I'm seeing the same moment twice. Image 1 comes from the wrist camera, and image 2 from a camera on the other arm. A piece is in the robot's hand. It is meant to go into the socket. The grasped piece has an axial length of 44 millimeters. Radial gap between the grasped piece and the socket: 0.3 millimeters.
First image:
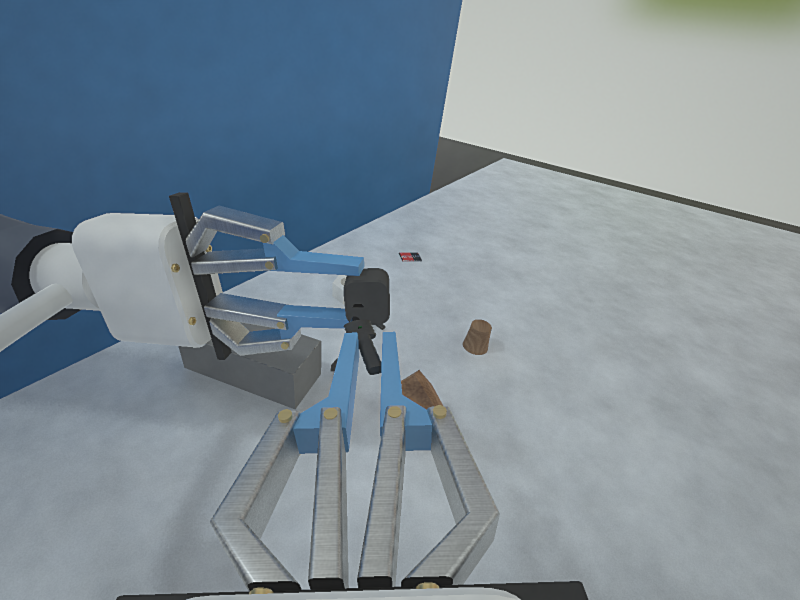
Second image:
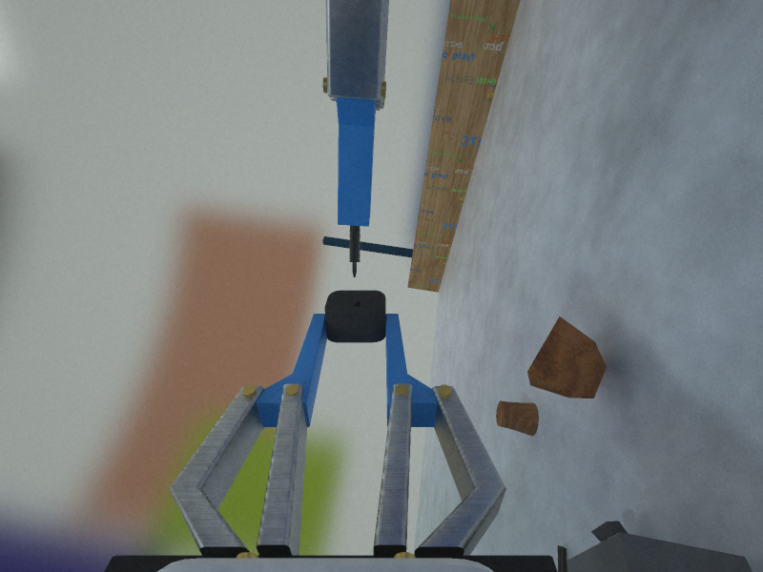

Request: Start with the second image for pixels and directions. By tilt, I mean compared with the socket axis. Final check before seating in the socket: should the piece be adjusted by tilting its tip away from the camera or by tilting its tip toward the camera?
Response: It should be adjusted by tilting its tip 16.5° away from the camera.
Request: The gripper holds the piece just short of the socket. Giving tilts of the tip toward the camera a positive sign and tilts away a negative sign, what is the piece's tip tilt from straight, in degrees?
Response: +16.5°
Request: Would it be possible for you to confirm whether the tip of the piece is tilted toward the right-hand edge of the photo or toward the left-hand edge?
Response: It is tilted toward the left-hand edge.
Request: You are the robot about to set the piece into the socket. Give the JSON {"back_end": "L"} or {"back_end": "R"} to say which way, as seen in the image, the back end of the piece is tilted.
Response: {"back_end": "R"}
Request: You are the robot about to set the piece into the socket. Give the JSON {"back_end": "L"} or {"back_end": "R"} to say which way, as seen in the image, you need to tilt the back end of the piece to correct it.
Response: {"back_end": "L"}
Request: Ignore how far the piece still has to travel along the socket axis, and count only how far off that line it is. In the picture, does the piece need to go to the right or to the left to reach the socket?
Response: It needs to go to the right.
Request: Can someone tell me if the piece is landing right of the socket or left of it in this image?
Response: It's landing left of it.
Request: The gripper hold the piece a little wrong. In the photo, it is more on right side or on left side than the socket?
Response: Left side
